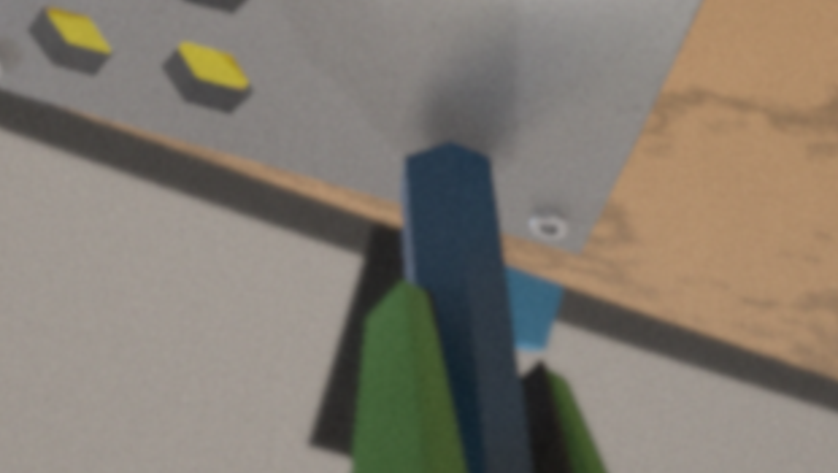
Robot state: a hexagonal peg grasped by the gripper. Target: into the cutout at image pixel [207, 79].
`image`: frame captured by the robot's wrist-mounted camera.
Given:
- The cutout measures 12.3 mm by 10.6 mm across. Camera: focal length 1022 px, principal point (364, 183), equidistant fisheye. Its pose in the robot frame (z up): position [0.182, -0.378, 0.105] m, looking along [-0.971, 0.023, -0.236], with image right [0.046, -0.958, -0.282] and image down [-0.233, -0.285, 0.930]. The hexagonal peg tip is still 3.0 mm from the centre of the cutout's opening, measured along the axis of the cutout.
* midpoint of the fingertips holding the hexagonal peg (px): (469, 344)
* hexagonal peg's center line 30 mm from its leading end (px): (468, 408)
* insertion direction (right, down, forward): [0.26, -0.74, 0.62]
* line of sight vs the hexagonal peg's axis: 54°
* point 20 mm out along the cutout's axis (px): (143, 204)
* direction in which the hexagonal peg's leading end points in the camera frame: [-0.04, -0.81, 0.59]
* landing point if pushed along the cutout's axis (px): (449, 151)
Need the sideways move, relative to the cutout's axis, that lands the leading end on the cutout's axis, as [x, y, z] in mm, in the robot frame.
[-0.7, 30.4, -0.3]
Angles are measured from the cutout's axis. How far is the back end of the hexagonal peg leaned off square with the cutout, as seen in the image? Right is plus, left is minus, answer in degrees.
17°
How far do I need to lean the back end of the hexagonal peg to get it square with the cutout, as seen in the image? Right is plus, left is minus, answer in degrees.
-17°
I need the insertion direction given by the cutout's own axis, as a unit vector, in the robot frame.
[-0.42, -0.02, -0.91]
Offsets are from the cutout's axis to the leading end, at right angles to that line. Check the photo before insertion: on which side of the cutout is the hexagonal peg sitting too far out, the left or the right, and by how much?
The right, 30 mm
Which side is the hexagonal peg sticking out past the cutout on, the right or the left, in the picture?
right
